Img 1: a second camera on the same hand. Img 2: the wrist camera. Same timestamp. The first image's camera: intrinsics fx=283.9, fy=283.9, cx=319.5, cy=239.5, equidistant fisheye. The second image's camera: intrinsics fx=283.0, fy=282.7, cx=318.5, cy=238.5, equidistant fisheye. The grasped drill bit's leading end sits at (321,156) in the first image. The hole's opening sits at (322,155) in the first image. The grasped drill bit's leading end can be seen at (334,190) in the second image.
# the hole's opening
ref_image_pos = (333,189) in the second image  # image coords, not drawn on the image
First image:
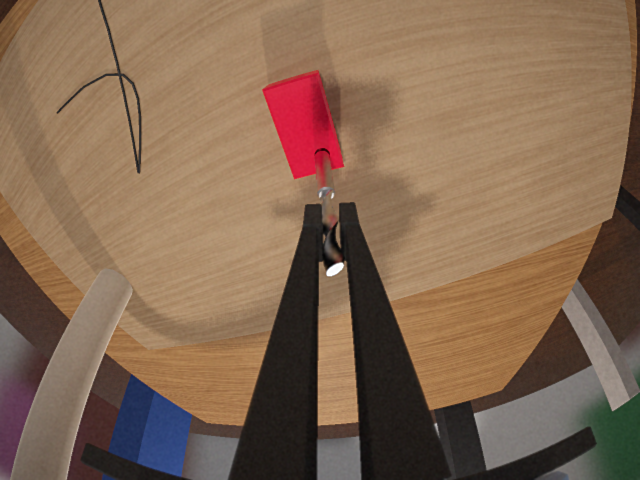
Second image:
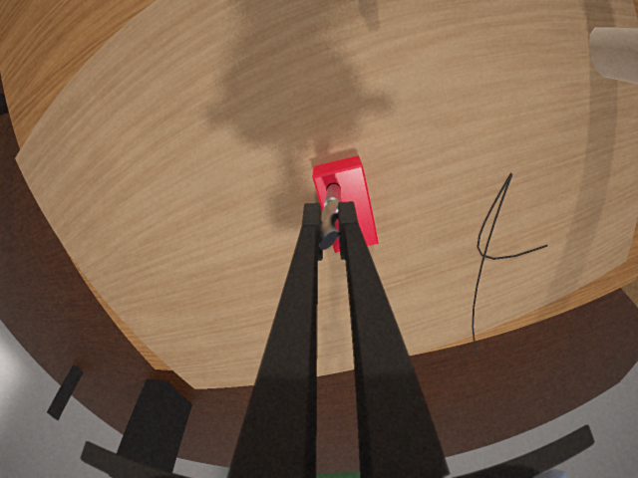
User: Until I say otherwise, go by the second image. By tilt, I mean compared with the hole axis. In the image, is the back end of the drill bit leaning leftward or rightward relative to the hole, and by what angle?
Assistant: Leftward, 2°

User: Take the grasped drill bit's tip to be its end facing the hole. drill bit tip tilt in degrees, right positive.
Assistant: 2

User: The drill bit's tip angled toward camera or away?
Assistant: away

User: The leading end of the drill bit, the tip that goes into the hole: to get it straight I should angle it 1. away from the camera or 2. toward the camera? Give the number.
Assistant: 2
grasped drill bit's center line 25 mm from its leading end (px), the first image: (324,180)
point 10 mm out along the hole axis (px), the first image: (322,161)
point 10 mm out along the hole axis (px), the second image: (333,195)
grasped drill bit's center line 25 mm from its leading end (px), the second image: (333,200)
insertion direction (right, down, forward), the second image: [0.03, -0.52, 0.85]
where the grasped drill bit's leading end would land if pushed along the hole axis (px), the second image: (333,189)
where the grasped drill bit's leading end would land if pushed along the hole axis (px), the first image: (321,155)

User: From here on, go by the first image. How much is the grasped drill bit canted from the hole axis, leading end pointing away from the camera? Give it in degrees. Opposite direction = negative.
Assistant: -9

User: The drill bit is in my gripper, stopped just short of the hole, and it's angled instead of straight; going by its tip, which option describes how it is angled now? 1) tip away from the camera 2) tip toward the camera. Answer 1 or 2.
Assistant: 2
